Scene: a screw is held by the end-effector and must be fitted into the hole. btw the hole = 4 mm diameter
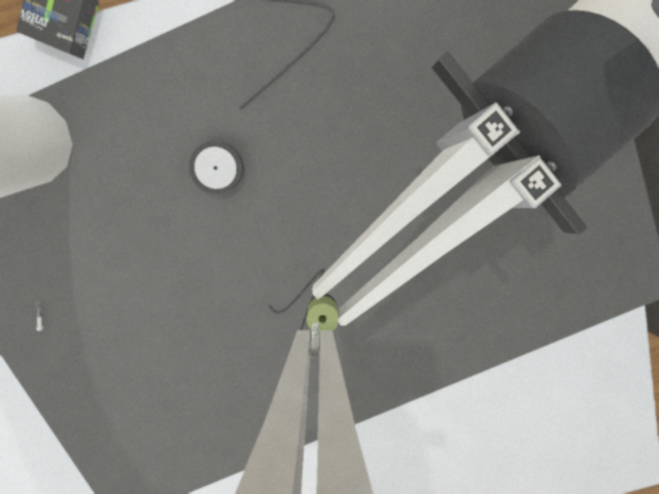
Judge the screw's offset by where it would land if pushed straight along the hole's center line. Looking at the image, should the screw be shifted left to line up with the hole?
No

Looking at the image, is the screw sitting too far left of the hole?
Yes

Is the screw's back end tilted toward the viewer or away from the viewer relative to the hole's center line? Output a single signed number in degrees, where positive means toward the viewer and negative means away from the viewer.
-9

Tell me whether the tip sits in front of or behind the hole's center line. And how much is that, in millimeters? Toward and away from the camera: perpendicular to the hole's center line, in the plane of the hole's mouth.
0.3 mm behind
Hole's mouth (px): (322, 319)
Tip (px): (315, 325)
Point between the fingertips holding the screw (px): (314, 346)
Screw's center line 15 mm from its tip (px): (315, 340)
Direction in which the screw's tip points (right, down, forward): [-0.01, -0.25, 0.97]
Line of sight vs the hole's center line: 16°
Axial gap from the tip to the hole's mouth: 9.8 mm
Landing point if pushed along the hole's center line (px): (316, 319)
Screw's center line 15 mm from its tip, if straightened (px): (315, 335)
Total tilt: 9°
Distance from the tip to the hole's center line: 3.0 mm
